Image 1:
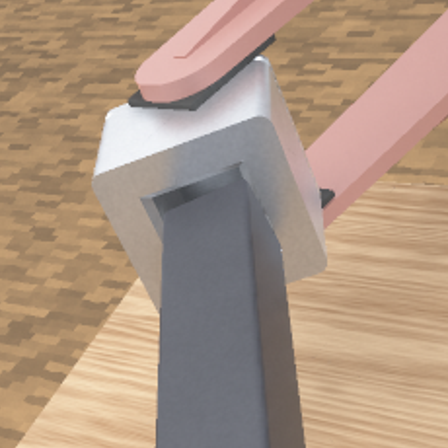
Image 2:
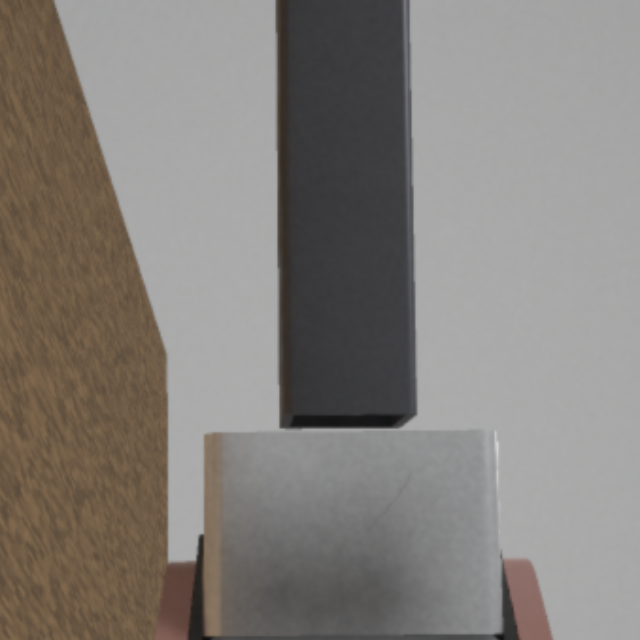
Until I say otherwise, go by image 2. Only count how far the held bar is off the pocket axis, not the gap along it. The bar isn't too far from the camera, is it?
No, it isn't.
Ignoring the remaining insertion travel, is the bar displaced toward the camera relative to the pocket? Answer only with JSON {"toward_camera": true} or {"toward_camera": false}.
{"toward_camera": true}
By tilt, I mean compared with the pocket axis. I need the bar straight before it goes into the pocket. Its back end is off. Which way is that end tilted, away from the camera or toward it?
Toward the camera.
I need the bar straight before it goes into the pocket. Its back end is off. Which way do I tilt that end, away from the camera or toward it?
Away from the camera.
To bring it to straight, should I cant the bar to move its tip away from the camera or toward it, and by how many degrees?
Tip toward the camera, 2.4°
